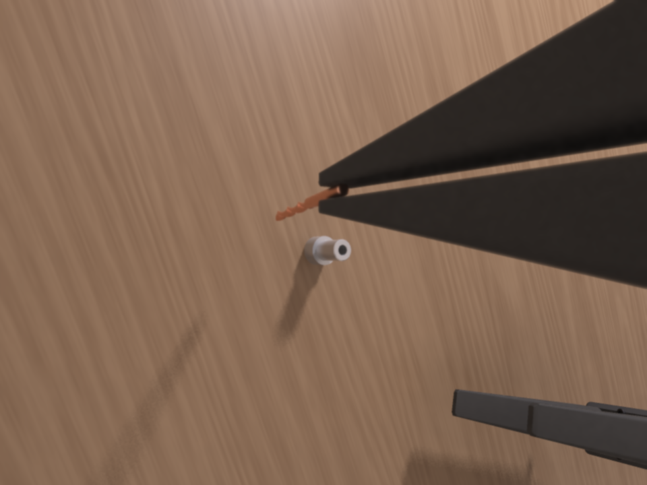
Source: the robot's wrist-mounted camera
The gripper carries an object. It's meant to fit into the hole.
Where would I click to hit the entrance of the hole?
(342, 250)
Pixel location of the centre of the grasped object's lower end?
(277, 216)
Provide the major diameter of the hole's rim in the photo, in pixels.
11 px
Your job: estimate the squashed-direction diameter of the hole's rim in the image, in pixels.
9 px
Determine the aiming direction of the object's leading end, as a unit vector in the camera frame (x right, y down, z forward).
[-0.45, 0.10, 0.89]
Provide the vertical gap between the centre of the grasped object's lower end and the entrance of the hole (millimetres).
4.8 mm
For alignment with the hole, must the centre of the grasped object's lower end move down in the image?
yes
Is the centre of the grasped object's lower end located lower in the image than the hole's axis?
no
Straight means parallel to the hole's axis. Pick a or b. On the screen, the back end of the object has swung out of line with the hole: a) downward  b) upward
b
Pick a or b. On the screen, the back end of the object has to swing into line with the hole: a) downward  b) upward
a
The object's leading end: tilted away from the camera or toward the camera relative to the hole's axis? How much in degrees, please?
away, 6 deg
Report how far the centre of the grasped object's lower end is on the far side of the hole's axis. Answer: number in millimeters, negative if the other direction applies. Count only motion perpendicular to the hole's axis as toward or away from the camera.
-34.2
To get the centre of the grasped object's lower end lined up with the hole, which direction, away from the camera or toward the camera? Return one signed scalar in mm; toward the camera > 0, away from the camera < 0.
-34.2
